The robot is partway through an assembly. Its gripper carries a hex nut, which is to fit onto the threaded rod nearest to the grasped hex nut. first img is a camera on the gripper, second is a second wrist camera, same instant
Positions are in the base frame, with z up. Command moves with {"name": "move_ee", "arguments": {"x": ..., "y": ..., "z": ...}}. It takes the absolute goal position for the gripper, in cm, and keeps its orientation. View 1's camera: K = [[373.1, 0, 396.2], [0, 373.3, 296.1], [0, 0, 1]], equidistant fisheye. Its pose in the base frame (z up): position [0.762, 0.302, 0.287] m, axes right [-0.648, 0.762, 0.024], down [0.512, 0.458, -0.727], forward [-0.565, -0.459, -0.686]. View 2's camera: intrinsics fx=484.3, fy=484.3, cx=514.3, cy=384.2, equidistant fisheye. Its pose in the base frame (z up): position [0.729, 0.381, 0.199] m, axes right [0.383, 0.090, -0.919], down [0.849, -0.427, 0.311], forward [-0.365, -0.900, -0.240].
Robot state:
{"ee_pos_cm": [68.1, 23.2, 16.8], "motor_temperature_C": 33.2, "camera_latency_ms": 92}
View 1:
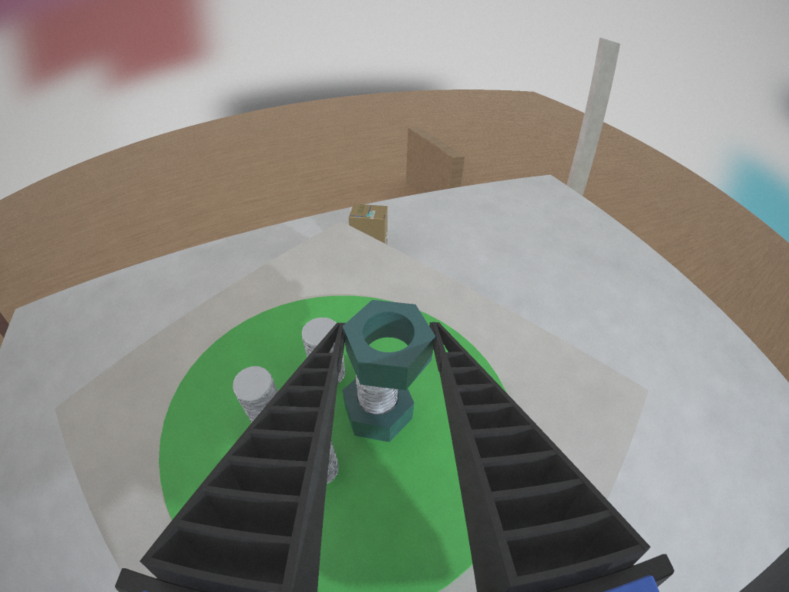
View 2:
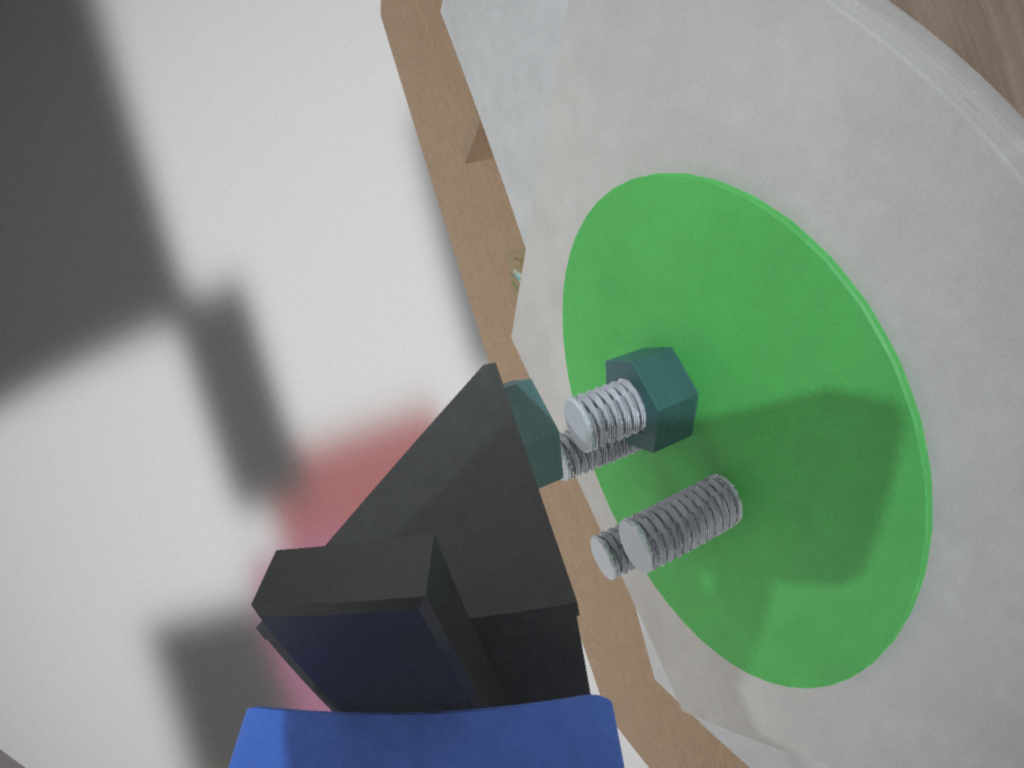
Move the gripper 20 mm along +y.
{"name": "move_ee", "arguments": {"x": 68.1, "y": 25.2, "z": 16.8}}
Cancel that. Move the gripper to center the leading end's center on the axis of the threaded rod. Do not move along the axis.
{"name": "move_ee", "arguments": {"x": 68.4, "y": 22.8, "z": 16.8}}
